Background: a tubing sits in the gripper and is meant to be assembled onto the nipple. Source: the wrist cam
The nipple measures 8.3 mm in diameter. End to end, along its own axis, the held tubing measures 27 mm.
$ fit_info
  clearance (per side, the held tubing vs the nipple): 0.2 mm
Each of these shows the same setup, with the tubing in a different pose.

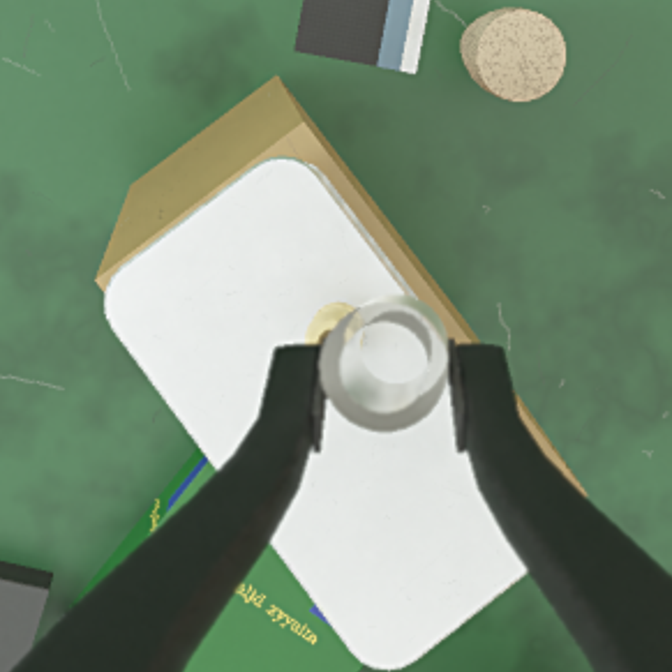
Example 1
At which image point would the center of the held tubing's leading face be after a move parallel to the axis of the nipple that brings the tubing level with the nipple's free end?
[395, 325]

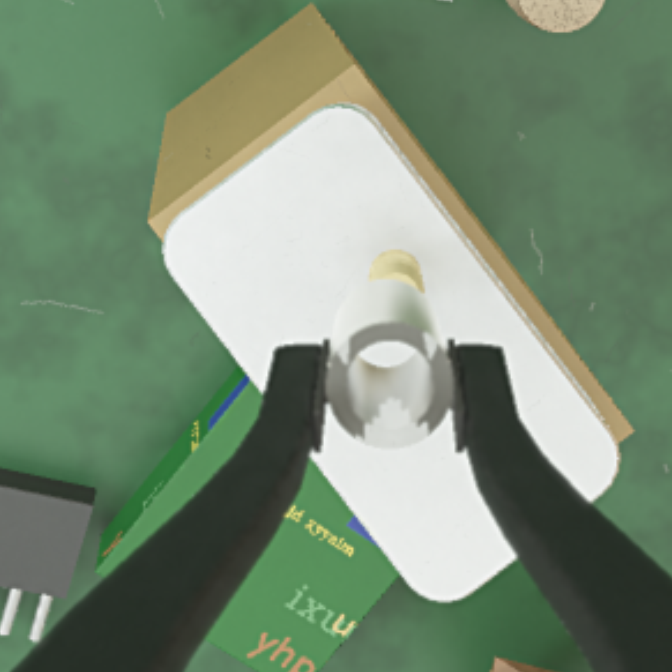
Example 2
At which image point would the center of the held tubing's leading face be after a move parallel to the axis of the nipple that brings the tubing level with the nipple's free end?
[386, 295]

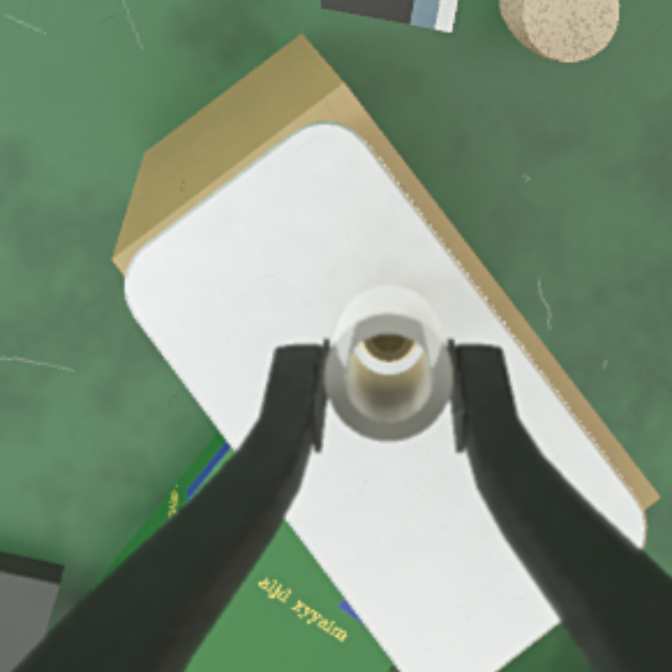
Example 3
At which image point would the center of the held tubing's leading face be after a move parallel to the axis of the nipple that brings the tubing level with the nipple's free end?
[388, 335]

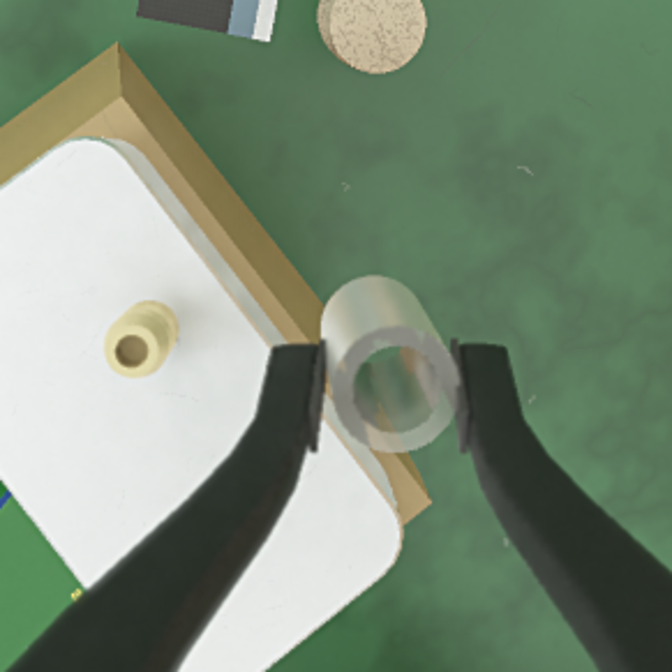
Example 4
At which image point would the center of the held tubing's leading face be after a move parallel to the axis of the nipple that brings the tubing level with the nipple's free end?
[369, 321]

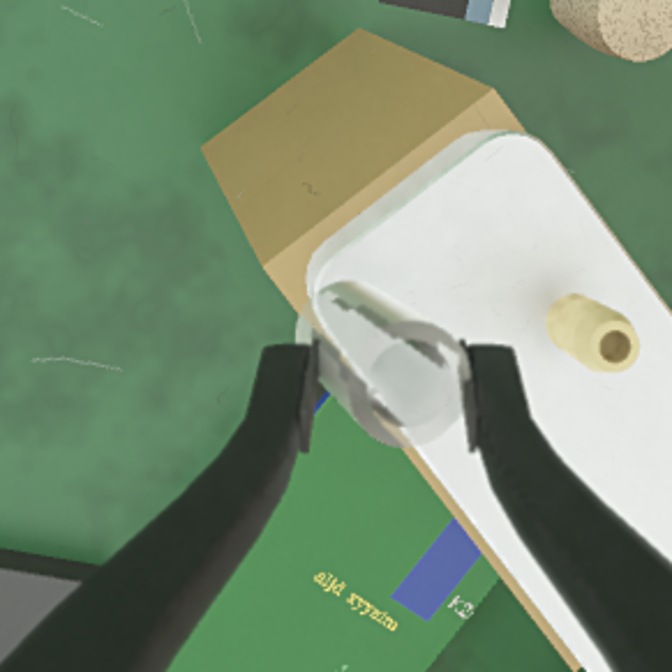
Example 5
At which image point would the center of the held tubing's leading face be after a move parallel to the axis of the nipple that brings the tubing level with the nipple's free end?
[346, 330]

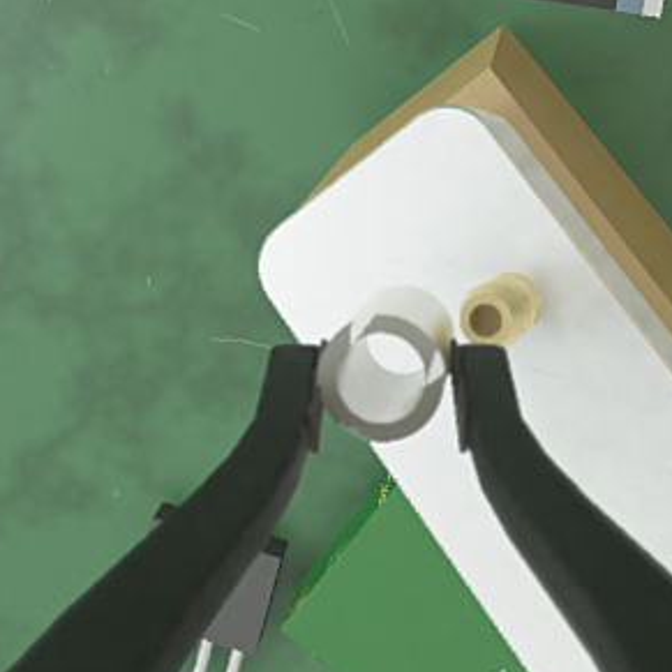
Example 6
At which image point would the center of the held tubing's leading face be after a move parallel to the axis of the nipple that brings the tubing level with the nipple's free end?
[405, 335]

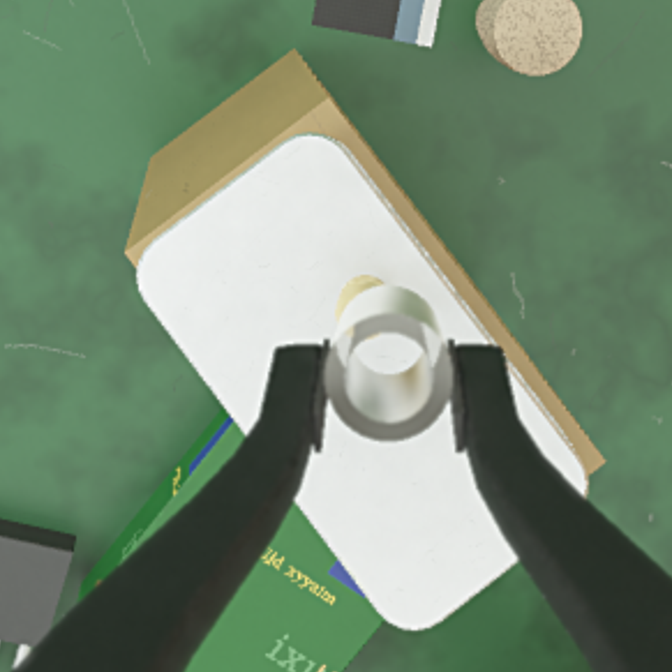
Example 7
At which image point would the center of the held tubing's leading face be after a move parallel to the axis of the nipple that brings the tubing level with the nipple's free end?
[388, 309]
